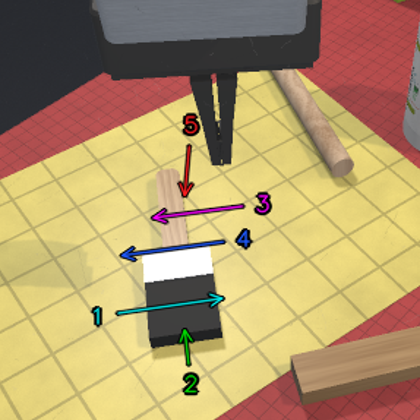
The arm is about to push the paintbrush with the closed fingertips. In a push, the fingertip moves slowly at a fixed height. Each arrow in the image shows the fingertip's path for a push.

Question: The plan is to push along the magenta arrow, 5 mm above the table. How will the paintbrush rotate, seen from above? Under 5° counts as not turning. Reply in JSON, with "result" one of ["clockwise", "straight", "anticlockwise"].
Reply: {"result": "anticlockwise"}

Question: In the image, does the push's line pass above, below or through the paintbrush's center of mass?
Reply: Above it

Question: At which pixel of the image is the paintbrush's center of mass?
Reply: [177, 263]

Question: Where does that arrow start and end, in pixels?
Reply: From [242, 206] to [153, 217]
